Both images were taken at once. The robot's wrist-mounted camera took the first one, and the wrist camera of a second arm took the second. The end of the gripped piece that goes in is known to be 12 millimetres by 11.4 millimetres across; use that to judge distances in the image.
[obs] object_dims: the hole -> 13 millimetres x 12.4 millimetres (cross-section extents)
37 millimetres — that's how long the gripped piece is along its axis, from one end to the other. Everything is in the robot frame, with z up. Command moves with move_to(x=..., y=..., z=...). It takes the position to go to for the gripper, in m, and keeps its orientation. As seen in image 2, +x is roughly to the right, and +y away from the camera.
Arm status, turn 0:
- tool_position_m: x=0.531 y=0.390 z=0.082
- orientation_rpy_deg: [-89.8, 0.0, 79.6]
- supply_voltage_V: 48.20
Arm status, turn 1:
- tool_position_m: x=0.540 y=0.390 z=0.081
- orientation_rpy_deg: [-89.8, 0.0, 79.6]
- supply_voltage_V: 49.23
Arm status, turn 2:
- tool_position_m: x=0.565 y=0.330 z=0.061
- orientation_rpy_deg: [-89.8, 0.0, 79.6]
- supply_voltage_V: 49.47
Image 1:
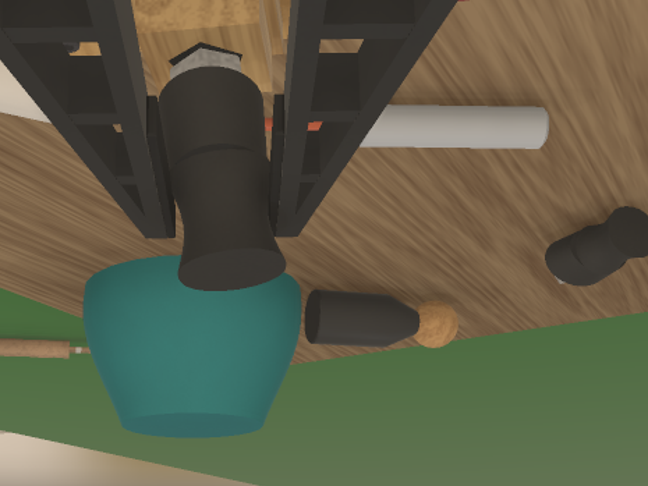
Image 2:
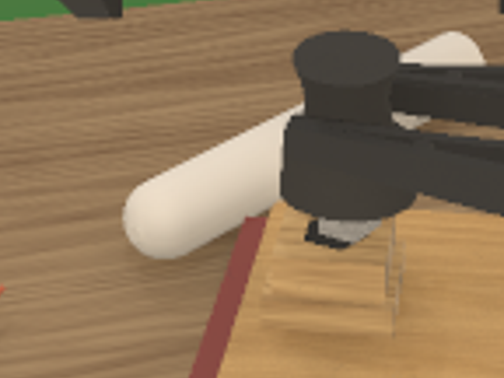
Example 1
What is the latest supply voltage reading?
49.47 V
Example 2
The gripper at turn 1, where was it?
x=0.540 y=0.390 z=0.081
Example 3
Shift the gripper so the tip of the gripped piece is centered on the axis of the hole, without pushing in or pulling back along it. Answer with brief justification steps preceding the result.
Now at x=0.565 y=0.330 z=0.061
Move by x=-0.002 y=0.000 z=0.000
x: 0.565 - 0.002 = 0.563
y: 0.330 + 0.000 = 0.330
z: 0.061 + 0.000 = 0.061
Answer: move_to(x=0.563, y=0.330, z=0.061)
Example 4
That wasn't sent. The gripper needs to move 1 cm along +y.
move_to(x=0.565, y=0.340, z=0.061)
